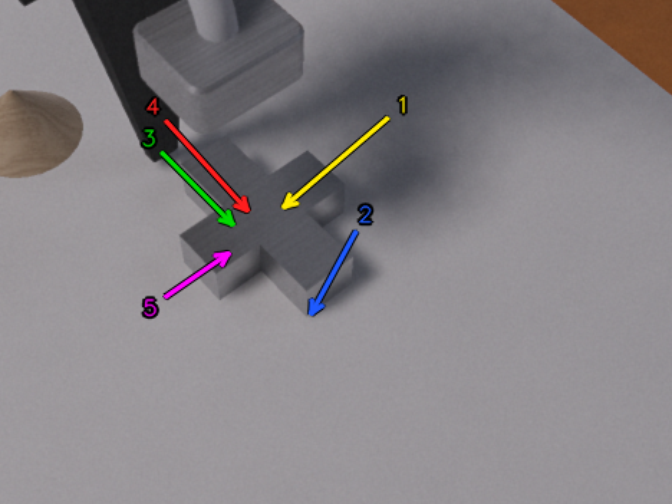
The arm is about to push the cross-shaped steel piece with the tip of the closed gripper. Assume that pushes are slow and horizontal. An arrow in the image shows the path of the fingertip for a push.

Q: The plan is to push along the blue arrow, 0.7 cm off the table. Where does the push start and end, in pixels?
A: From [355, 232] to [311, 313]

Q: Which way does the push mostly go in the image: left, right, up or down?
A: down

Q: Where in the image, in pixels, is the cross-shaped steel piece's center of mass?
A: [264, 223]

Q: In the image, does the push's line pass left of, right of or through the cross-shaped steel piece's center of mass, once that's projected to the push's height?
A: Right of it

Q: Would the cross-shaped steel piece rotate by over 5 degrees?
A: Yes.
